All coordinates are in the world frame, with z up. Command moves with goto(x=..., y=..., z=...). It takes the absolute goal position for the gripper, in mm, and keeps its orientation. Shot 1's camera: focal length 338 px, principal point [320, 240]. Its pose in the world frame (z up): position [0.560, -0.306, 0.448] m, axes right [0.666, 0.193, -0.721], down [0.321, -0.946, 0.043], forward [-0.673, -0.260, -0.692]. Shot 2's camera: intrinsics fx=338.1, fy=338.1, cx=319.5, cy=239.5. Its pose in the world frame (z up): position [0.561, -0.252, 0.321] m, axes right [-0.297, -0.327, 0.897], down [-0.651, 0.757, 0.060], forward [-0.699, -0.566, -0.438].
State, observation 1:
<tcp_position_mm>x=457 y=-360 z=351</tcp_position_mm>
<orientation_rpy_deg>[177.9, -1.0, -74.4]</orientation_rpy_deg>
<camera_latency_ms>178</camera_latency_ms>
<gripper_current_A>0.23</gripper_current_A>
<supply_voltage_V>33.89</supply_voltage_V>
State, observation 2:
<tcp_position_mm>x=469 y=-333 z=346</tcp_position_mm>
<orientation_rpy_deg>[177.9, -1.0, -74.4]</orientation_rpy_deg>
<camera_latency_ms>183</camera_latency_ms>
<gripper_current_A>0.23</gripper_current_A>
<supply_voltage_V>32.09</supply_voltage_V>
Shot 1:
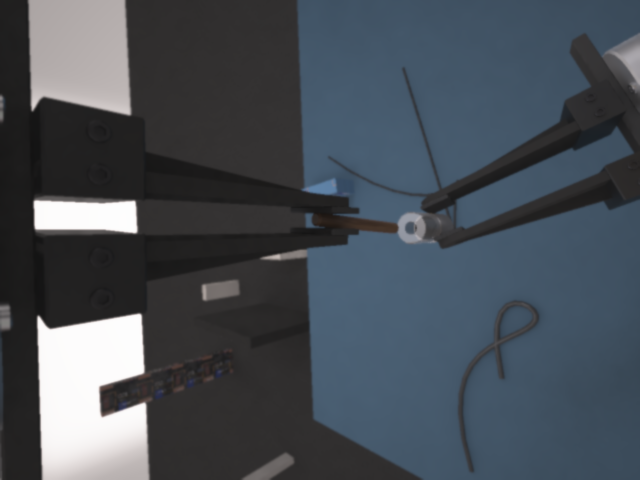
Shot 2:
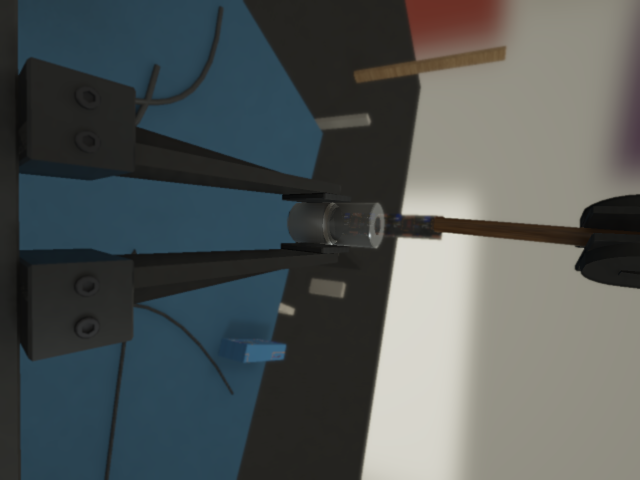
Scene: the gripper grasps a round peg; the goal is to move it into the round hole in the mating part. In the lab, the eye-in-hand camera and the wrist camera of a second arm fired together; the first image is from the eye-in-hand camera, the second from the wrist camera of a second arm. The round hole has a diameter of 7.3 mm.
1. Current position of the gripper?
x=469 y=-333 z=346
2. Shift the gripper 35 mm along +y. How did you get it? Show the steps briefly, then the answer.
Now at x=469 y=-333 z=346
Move by x=0 y=35 z=0
x: 469 + 0 = 469
y: -333 + 35 = -298
z: 346 + 0 = 346
=> goto(x=469, y=-298, z=346)
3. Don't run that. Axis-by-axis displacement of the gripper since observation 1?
x=12 y=27 z=-5
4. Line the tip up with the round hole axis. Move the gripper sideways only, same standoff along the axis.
goto(x=466, y=-334, z=346)
